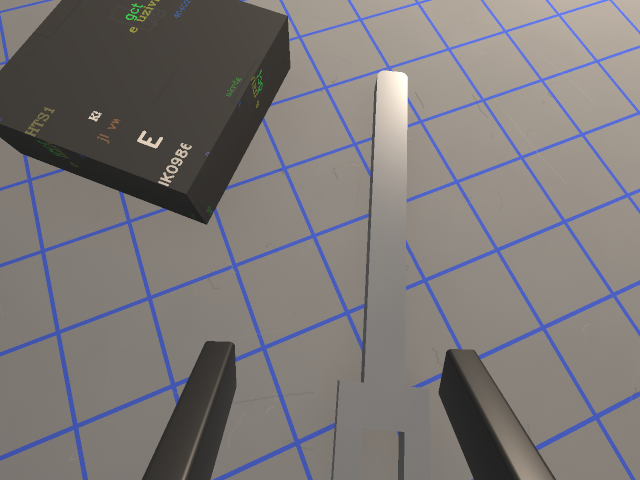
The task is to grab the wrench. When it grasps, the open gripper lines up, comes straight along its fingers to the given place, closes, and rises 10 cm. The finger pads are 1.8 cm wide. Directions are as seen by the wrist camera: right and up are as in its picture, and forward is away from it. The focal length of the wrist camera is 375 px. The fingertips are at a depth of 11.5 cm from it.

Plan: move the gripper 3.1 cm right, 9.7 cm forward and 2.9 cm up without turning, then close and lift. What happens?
It's held firmly, and lifts cleanly.
